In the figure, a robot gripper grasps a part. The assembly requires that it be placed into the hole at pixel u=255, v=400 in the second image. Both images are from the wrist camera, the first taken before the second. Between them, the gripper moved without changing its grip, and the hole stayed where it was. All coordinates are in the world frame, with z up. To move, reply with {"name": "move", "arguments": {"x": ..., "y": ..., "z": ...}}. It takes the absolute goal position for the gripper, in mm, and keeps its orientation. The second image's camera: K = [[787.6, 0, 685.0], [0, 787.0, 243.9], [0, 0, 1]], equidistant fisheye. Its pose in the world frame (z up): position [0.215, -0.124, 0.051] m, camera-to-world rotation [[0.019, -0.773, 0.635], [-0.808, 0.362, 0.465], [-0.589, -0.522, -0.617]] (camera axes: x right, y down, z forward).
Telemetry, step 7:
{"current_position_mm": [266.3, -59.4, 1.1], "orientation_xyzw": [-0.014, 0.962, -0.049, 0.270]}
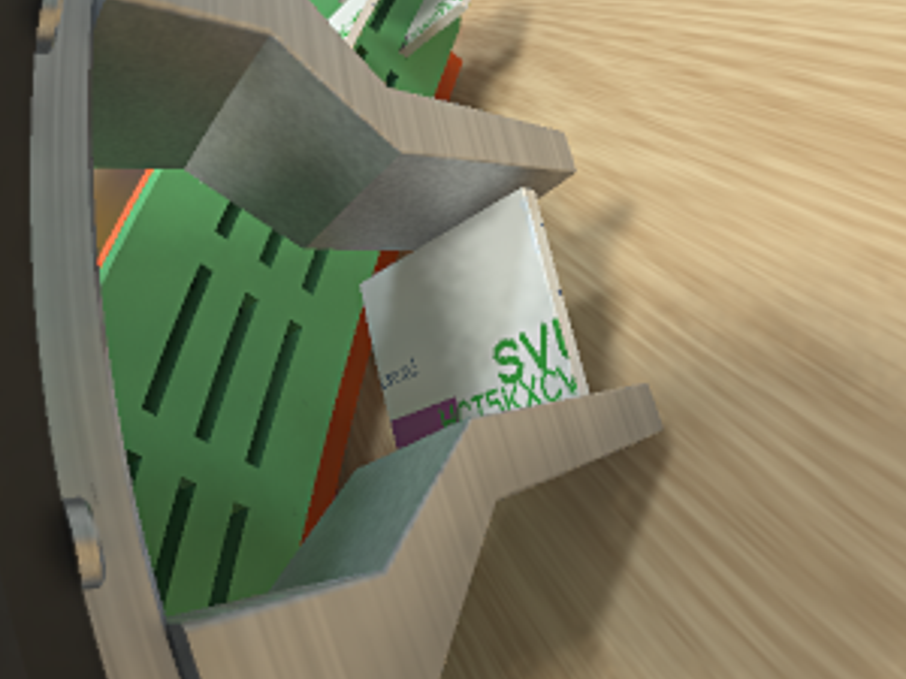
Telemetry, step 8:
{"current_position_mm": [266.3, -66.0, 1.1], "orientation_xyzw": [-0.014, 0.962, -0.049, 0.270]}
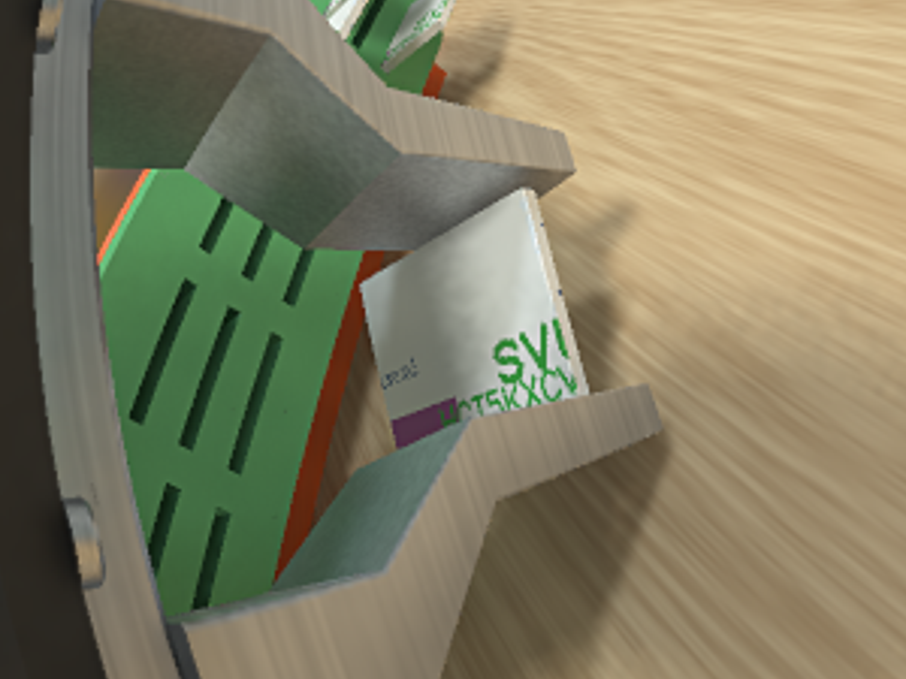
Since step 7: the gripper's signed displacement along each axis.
[0.0, -6.6, 0.0]

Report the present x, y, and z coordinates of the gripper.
[266.3, -66.0, 1.1]

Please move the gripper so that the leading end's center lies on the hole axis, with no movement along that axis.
{"name": "move", "arguments": {"x": 266.2, "y": -66.0, "z": 6.8}}
